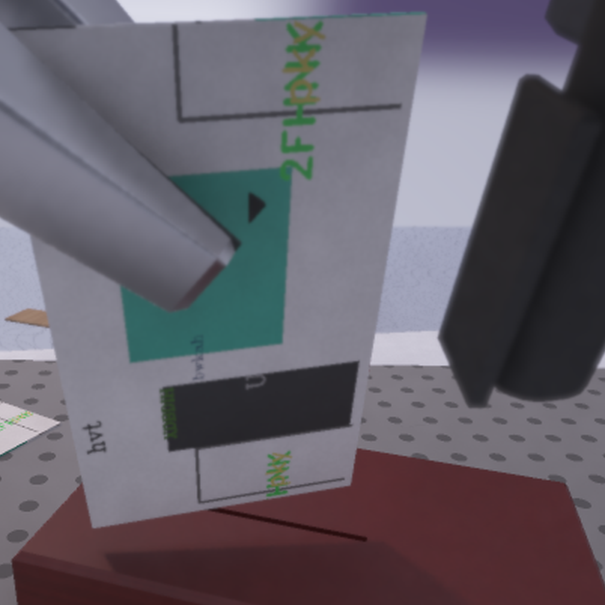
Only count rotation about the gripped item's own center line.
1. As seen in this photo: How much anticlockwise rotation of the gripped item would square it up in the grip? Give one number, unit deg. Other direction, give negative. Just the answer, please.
-28.2
